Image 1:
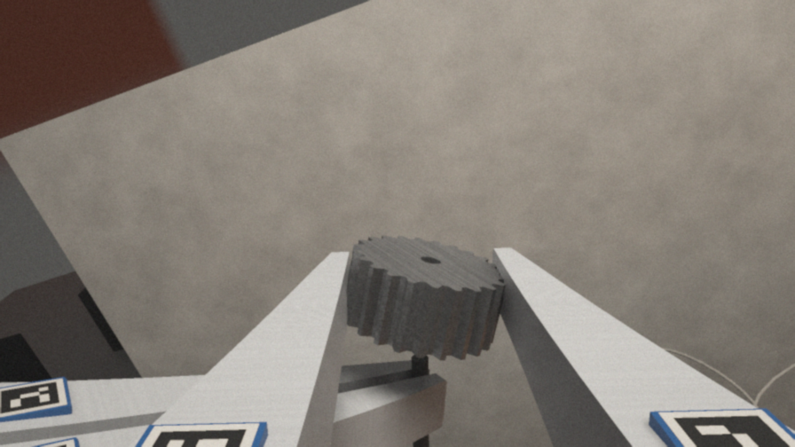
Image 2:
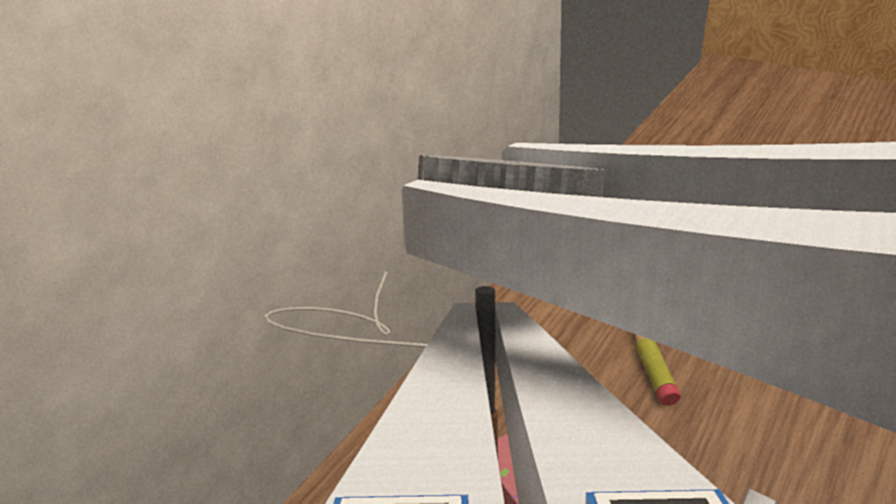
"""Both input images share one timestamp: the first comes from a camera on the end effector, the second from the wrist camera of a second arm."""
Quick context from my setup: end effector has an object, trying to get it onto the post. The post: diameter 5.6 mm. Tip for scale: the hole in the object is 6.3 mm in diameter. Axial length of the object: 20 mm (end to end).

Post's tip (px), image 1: (419,357)
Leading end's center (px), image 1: (417,322)
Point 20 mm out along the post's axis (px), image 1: (419,300)
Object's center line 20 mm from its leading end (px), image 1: (430,261)
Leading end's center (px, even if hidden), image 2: (503,241)
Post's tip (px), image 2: (485,290)
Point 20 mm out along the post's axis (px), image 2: (484,220)
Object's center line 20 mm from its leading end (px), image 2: (510,164)
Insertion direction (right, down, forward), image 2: [0.02, 0.94, 0.34]
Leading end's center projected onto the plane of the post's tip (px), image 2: (503,295)
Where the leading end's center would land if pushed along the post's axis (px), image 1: (418,367)
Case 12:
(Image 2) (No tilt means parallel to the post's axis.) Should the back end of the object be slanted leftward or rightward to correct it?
It should be slanted leftward.
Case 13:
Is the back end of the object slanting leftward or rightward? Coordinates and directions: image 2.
It slants rightward.
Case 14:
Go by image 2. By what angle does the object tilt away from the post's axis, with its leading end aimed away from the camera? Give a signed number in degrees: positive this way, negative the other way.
-11.0
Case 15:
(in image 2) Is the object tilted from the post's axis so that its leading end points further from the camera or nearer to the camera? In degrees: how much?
Nearer, 11.0°
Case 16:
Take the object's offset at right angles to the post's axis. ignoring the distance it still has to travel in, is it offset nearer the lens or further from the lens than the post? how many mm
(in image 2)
nearer the lens, 3.7 mm
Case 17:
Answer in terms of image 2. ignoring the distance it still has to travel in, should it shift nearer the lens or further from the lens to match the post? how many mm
further from the lens, 3.7 mm
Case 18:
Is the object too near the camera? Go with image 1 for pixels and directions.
Yes
